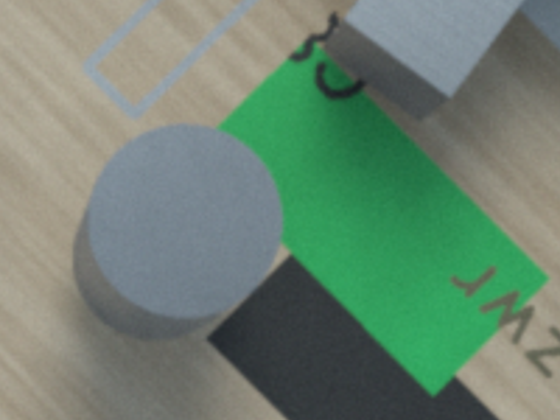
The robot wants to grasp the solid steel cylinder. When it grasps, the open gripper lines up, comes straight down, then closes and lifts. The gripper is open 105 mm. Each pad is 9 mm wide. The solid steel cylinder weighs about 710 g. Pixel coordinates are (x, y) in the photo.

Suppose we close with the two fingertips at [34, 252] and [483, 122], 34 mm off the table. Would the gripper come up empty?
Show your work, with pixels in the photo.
Way in: clear.
The fingers overlap it by 38 mm from their tips.
Width at the pads: 38 mm
Once gripped, the pads press on it about 15° from head-on.
Weight: about 710 g
Center of mass: [169, 240], 6 mm horizontally from the middle of where it's gripped
The pads can hold that.
Answer: No
